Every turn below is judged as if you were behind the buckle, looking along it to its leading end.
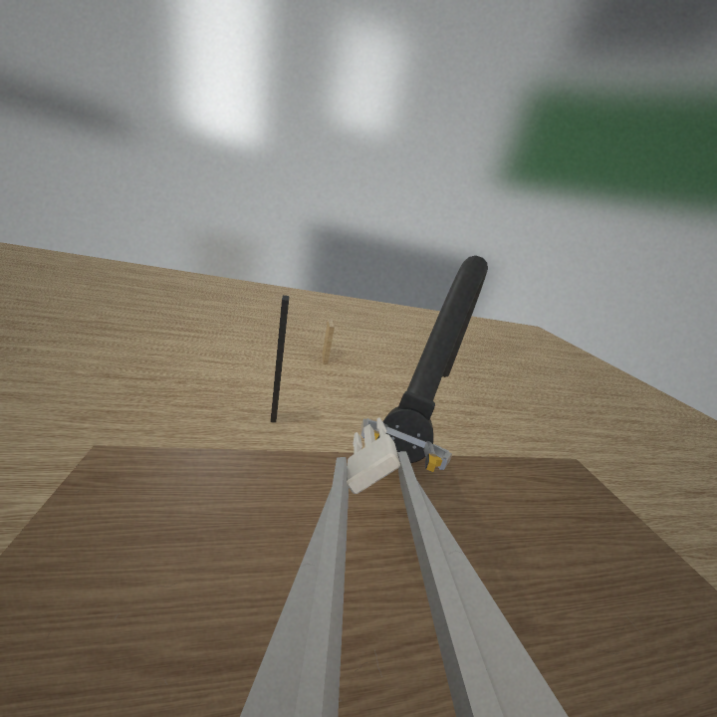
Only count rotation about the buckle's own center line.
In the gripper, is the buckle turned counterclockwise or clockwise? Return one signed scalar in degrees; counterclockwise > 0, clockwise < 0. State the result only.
28.9
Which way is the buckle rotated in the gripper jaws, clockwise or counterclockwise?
Counterclockwise
